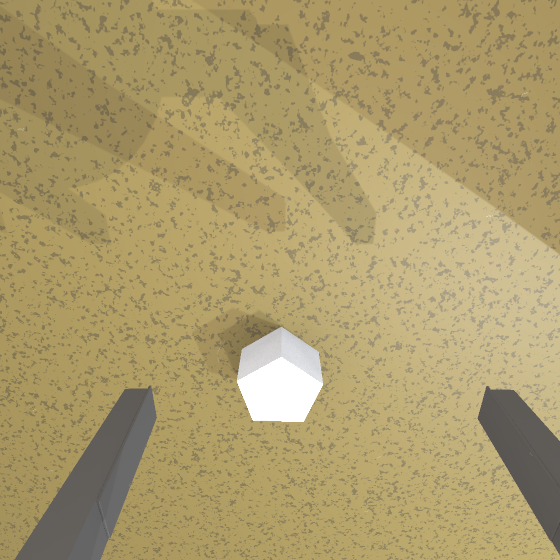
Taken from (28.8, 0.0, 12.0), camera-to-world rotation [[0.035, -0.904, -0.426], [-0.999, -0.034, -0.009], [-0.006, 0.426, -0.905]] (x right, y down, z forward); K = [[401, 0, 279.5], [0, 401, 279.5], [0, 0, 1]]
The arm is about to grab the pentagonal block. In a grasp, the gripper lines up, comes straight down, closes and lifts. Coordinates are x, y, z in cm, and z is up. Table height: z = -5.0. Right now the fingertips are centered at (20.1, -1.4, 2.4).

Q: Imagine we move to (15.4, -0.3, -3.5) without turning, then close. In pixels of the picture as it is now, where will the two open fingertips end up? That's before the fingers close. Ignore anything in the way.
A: (176, 392) and (382, 393)

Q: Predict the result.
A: It's held firmly, and lifts cleanly.
